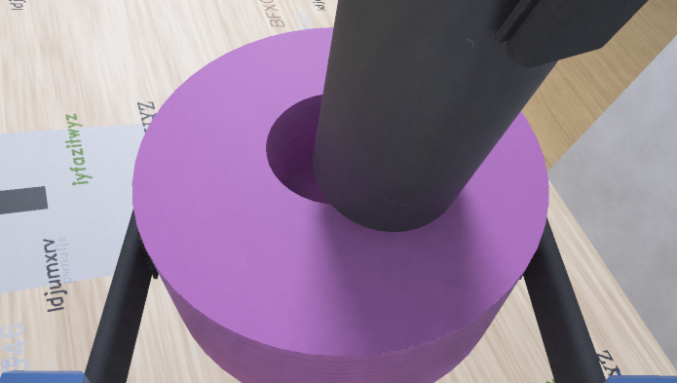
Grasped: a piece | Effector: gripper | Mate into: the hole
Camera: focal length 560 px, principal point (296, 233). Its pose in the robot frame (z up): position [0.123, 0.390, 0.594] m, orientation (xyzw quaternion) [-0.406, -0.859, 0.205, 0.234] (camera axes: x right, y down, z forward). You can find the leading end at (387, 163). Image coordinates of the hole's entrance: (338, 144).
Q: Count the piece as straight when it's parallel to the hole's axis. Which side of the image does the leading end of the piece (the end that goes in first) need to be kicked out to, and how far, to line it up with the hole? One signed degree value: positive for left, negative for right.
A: -7°

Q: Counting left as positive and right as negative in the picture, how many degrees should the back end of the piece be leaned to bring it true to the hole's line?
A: 7°

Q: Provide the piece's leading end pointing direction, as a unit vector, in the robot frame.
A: [-0.28, 0.02, -0.96]

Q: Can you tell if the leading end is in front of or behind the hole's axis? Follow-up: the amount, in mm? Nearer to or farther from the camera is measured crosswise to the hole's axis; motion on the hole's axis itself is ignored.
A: in front, 6.2 mm

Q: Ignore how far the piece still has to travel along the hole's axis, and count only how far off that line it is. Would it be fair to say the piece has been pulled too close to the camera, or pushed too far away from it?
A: pulled

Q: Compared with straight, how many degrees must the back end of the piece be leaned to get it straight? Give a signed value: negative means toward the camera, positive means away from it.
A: +10°

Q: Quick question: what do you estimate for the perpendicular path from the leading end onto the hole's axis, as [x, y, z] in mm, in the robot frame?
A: [-1.3, -11.1, -2.1]

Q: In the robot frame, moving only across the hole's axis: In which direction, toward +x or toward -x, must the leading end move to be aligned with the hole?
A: -x
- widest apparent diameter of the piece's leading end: 144 px
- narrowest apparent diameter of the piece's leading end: 124 px
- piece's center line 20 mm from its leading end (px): (413, 100)
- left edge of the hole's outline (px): (266, 139)
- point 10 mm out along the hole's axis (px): (340, 108)
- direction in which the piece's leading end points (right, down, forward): [-0.05, 0.37, 0.93]
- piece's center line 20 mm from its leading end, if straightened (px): (399, 81)
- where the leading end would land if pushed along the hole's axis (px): (385, 173)
